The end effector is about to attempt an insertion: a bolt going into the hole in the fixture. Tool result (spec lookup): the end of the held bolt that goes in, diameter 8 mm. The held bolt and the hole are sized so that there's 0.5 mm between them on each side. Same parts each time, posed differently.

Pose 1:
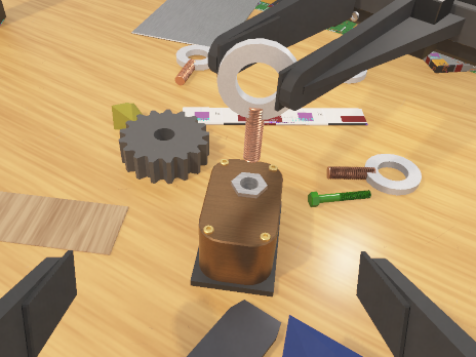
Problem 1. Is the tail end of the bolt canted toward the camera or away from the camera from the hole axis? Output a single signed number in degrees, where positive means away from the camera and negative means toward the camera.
0
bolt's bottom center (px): (251, 157)
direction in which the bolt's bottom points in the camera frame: [-0.04, 0.69, 0.72]

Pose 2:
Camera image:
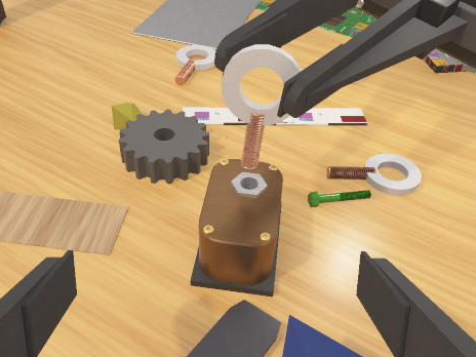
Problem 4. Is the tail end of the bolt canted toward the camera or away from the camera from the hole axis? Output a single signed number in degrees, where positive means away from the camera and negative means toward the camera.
5
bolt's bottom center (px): (249, 164)
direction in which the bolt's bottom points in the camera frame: [-0.11, 0.74, 0.66]

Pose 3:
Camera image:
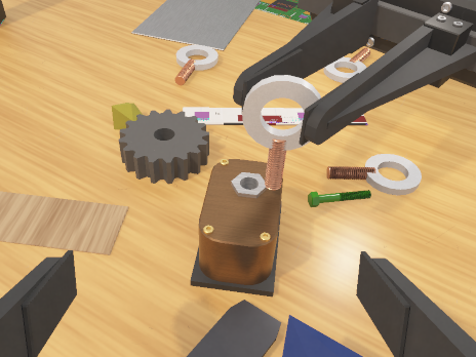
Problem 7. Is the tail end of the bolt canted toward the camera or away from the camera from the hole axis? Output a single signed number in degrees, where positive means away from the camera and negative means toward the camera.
0
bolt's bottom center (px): (272, 185)
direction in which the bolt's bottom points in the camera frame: [-0.04, 0.69, 0.72]

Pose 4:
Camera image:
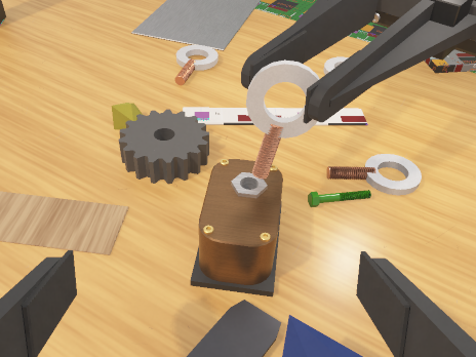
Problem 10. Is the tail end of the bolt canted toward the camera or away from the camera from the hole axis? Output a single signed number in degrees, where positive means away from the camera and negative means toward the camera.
8
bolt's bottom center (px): (259, 174)
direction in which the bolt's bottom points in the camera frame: [-0.24, 0.76, 0.61]

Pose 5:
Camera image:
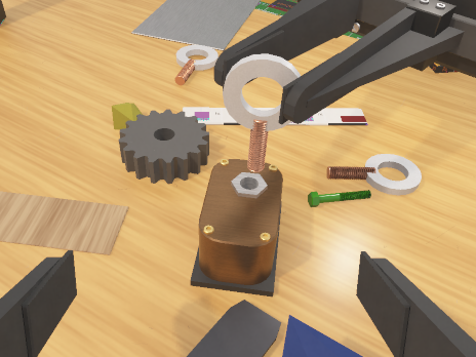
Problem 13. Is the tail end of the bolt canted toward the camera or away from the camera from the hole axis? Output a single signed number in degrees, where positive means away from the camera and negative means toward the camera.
0
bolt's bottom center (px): (255, 167)
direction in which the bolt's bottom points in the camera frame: [-0.04, 0.69, 0.72]

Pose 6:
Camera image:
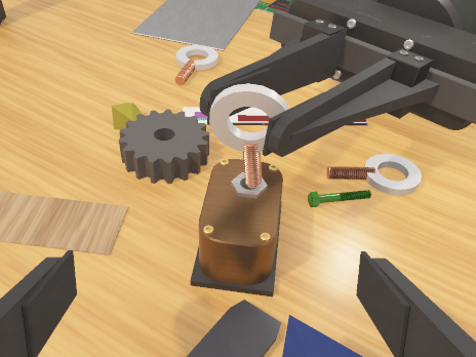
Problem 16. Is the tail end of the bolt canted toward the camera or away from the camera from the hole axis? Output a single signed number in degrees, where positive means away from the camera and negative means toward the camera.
-8
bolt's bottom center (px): (253, 182)
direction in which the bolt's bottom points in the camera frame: [0.08, 0.59, 0.80]
